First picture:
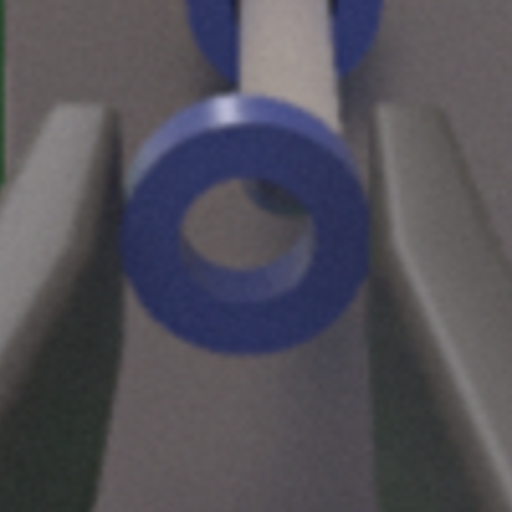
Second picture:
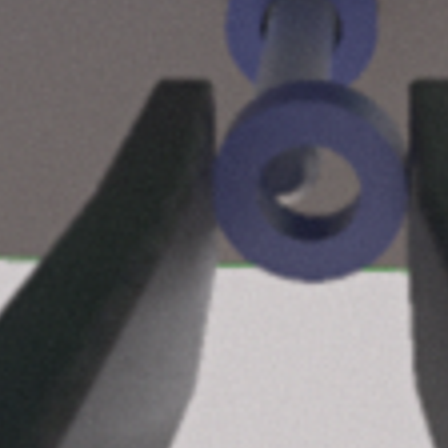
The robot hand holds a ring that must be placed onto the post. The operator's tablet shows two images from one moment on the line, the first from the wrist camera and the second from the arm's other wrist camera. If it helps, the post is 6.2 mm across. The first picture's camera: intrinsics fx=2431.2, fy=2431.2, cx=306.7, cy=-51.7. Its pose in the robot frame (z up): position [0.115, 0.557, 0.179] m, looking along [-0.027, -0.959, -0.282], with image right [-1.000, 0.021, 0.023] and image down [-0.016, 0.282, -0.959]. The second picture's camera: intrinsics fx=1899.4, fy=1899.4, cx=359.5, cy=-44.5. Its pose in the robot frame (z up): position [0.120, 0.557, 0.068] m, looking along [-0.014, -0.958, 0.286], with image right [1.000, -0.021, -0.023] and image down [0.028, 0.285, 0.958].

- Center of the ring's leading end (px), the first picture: x=244, y=208
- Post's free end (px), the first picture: x=291, y=175
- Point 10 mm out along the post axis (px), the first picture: x=293, y=242
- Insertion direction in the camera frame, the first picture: [-0.02, -0.28, 0.96]
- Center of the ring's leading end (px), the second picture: x=314, y=167
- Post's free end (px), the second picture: x=279, y=171
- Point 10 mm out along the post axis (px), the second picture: x=270, y=227
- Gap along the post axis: 2 mm
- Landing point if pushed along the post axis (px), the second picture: x=315, y=156
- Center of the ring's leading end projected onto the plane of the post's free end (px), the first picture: x=244, y=194
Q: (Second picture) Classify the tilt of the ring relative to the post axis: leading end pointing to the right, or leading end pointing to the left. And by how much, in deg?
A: Right, 2°
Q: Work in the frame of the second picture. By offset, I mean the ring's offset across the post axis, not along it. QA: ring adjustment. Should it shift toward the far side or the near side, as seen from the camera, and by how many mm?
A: Far side, 2 mm
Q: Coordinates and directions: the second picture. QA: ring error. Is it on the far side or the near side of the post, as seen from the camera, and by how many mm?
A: Near side, 2 mm
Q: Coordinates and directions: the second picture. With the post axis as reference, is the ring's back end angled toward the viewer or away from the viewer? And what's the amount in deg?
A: Away, 1°
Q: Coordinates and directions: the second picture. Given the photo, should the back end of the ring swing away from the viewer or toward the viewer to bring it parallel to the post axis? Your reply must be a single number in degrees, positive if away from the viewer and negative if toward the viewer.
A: -1
